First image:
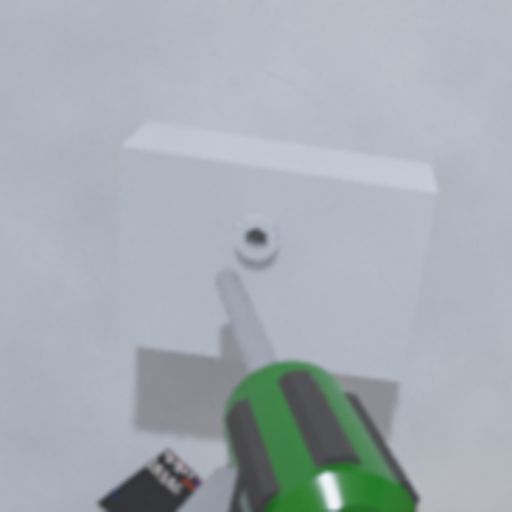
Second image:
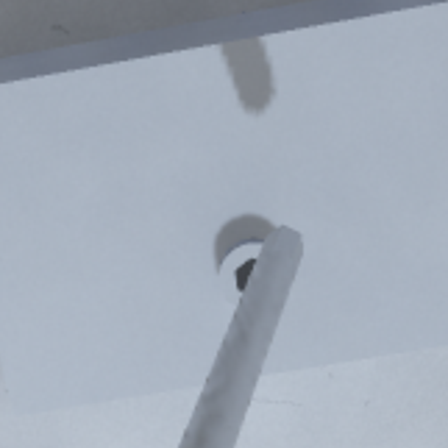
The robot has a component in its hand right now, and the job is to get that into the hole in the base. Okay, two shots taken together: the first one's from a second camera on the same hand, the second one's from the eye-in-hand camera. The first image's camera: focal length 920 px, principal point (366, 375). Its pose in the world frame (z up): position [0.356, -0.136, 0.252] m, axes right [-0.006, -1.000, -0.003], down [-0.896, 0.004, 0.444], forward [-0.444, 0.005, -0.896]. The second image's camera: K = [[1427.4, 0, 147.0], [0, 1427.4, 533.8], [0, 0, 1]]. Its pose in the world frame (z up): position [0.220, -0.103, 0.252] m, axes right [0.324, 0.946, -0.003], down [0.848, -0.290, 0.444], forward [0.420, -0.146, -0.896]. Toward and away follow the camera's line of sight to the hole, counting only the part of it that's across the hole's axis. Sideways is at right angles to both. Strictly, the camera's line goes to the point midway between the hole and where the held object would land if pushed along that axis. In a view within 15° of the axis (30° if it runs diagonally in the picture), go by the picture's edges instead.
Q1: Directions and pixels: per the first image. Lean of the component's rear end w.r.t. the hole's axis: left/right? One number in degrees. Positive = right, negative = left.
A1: 12

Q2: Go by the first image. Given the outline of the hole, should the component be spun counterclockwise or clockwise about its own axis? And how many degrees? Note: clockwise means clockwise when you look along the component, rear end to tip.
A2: Counterclockwise, 2°

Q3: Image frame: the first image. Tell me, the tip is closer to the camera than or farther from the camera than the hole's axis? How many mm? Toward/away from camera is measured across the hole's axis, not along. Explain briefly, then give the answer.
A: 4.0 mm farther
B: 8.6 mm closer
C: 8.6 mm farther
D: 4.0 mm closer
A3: The first image: tip at (226, 279), hole at (256, 239)
The second image: tip at (285, 243), hole at (253, 277)
Let g be the gap along the axis, d the offset away from the first image's camera, and s the offset to the right in the first image
s ≈ -3.2 mm
In the first image it looks 11.5 mm out along the axis: 0.33 g + 0.94 d + 0.02 s = 11.5
In the second image it looks -3.8 mm out along the axis: 0.29 g - 0.91 d - 0.3 s = -3.8
Solving: g = 10.6 mm, d = 8.6 mm
Answer: C

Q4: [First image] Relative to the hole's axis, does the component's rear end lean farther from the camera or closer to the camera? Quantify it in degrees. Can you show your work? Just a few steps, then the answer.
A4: Tip at (226, 279)
50 mm back along its center line: (258, 352)
If it were straight, that would be at (190, 369)
The difference has a component of 35.7 px closer to the camera
At about 4.63 px/mm, that's 35.7 / 4.63 = 7.7 mm
Its rear end leans asin(7.7 / 50) = 9° that way, so its tip points farther from the camera
Answer: Closer, 9°
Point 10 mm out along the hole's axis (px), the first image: (251, 252)
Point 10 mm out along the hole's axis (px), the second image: (257, 296)
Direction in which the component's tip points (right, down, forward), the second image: [0.23, -0.55, 0.80]
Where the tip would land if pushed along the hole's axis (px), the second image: (279, 225)
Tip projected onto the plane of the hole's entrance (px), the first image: (232, 264)
